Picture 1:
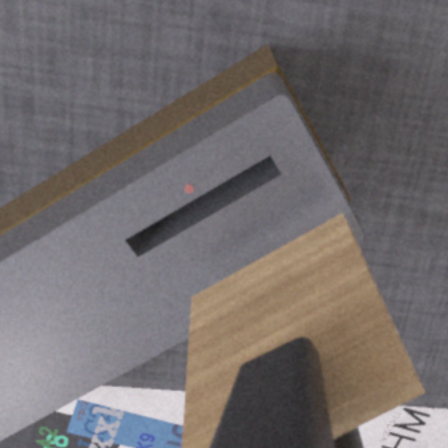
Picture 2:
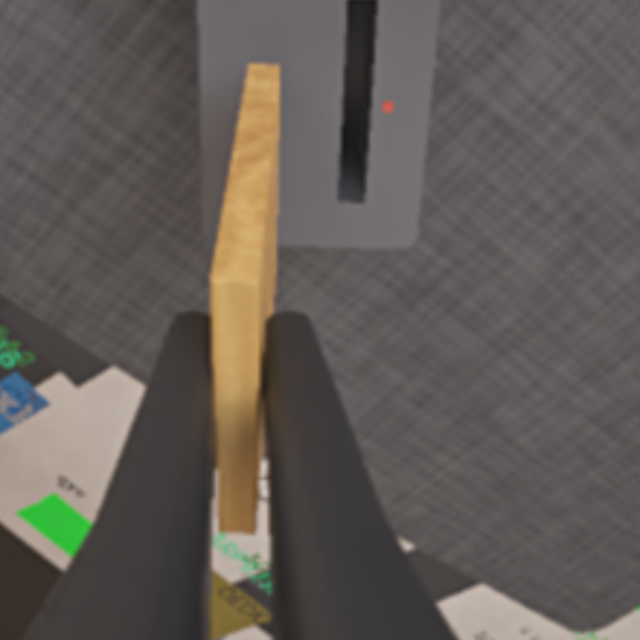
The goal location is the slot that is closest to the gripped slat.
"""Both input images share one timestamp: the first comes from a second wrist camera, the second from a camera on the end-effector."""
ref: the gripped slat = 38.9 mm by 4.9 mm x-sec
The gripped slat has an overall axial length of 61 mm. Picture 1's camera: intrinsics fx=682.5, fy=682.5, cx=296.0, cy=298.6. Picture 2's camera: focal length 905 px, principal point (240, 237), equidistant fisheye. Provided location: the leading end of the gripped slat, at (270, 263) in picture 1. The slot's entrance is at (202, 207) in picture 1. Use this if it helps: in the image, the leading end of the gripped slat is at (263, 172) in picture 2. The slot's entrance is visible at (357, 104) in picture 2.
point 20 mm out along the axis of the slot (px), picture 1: (200, 242)
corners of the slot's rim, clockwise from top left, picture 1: (124, 240), (270, 155), (281, 174), (137, 257)
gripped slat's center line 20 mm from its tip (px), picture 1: (277, 306)
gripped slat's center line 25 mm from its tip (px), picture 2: (254, 252)
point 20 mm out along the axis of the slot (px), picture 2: (362, 155)
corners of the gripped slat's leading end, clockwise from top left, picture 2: (249, 63), (279, 64), (275, 270), (248, 269)
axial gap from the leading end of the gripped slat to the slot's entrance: 11.2 mm
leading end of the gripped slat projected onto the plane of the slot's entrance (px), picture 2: (266, 144)
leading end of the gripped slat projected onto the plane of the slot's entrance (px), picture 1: (267, 243)
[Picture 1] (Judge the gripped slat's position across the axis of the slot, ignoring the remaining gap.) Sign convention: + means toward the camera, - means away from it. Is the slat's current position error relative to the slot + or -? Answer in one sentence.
The error is -.
